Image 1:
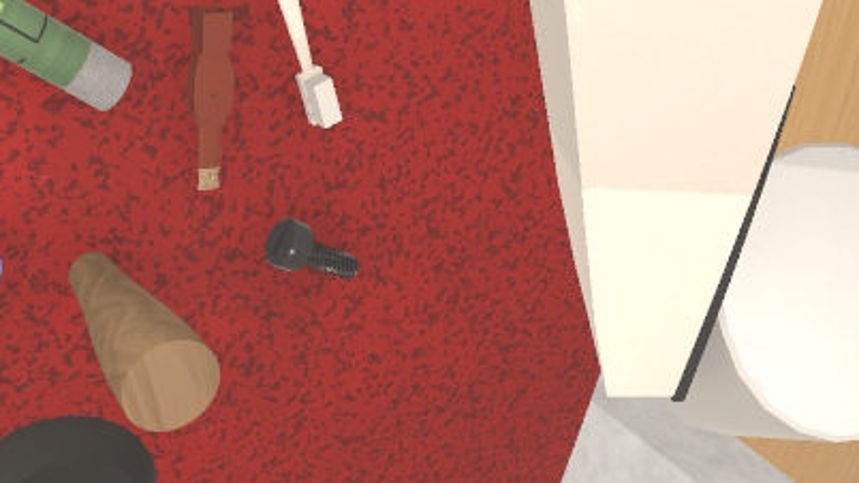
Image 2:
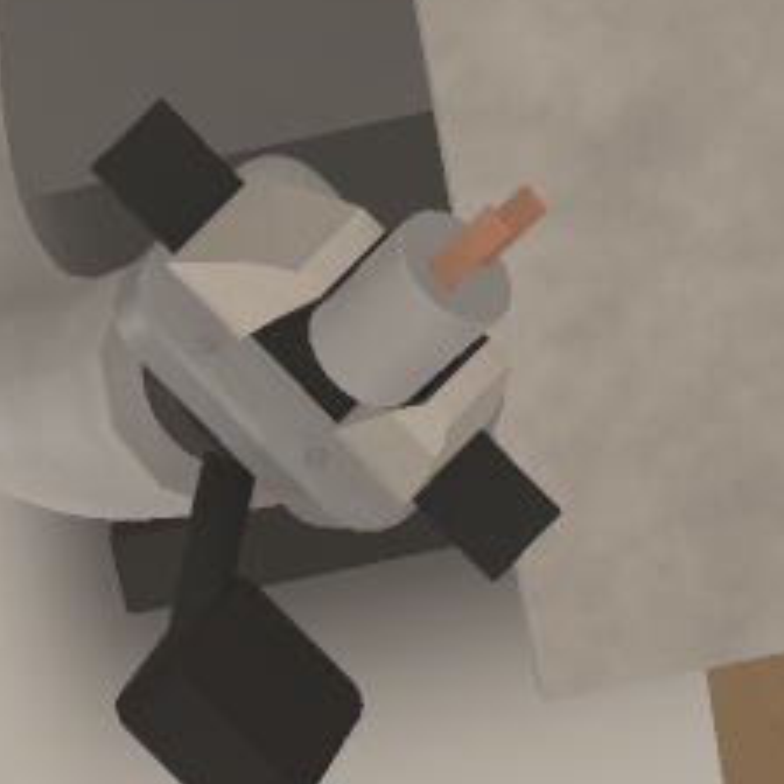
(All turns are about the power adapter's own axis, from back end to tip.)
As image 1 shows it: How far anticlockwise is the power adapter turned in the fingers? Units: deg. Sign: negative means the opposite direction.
13

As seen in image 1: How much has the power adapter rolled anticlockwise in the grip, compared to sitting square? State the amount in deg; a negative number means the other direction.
13

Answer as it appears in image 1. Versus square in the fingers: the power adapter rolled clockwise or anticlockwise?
Anticlockwise

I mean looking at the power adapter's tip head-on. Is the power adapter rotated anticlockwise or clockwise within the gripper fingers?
Clockwise

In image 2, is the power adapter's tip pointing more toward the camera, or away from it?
Toward
